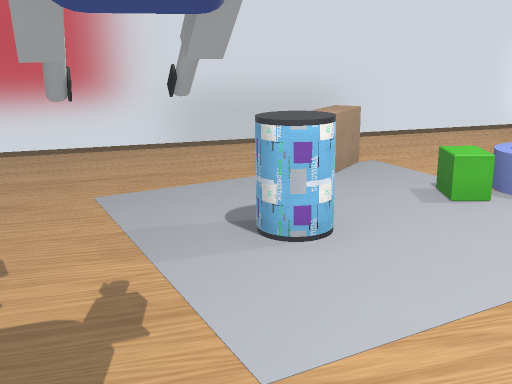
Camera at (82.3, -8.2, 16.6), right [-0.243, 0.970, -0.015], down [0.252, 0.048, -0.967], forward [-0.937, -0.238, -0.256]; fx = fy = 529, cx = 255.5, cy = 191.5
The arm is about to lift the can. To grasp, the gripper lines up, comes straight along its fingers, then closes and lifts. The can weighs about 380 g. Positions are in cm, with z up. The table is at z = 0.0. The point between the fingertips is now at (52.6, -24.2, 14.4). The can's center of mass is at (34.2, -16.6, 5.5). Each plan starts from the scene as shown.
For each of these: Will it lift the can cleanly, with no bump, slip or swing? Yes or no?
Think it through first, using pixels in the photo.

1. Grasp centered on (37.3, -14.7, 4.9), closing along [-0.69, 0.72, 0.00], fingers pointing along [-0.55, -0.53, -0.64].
Open fingertips: (282, 193) and (336, 184)
Their height above the table: 4.9 cm
Way in: clear.
The fingers overlap it by 0.6 cm from their tips.
They only catch its edge, so the first finger pushes it aside.
Answer: No

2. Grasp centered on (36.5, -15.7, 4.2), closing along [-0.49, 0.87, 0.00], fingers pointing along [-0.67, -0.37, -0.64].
Open fingertips: (270, 196) and (330, 191)
Their height above the table: 4.2 cm
Way in: a finger hits the can at (331, 184).
Answer: No
